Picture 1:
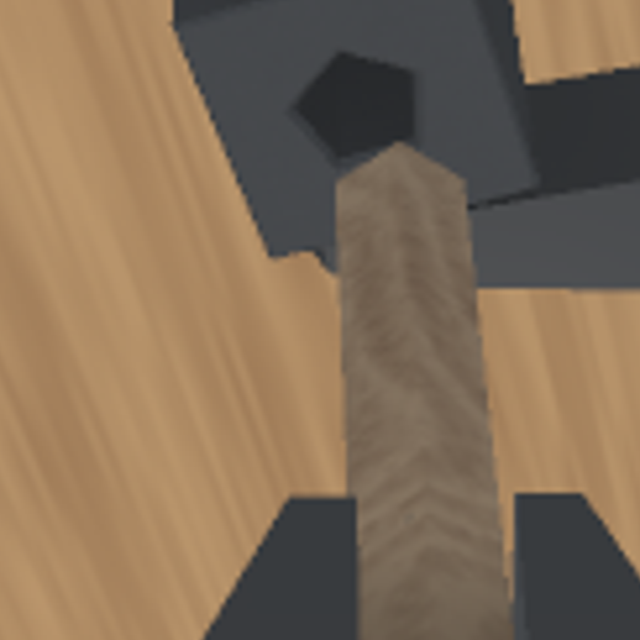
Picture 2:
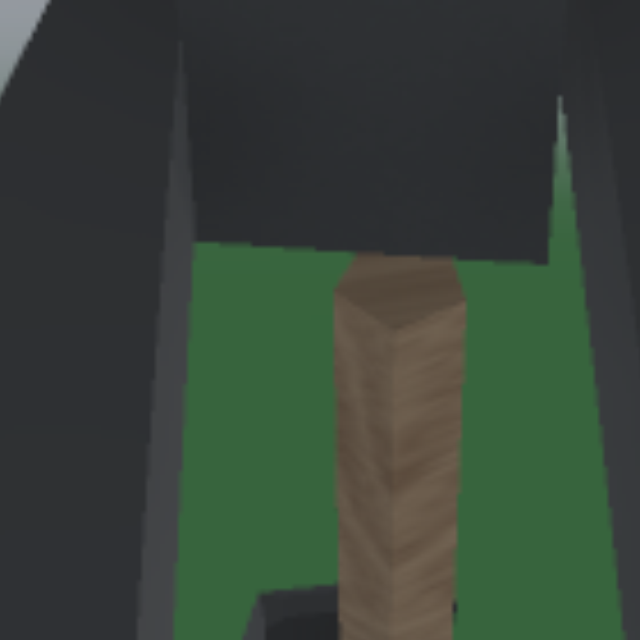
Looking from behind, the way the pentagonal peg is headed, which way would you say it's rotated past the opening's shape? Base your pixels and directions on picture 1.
Clockwise.

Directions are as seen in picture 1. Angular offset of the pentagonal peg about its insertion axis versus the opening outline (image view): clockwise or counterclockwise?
clockwise

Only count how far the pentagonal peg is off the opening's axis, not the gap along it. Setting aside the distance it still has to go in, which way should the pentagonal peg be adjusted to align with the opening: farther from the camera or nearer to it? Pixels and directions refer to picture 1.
Nearer

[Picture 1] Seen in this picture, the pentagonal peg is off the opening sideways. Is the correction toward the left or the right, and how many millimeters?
Toward the left, 2 mm
